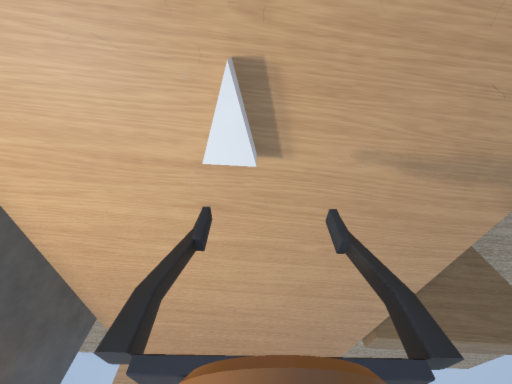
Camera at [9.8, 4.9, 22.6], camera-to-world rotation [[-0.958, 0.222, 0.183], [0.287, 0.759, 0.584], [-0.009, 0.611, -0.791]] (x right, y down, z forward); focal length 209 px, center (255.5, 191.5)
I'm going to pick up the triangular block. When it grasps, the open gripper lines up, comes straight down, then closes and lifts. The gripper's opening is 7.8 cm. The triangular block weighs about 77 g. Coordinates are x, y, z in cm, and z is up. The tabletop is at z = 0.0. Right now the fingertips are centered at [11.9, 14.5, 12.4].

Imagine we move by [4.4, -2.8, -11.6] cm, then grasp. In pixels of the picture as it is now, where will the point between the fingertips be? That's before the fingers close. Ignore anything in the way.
[219, 128]

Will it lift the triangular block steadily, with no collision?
Yes.

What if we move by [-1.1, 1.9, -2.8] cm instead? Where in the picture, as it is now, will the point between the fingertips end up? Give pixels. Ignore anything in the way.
[286, 203]

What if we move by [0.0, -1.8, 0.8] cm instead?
[262, 202]
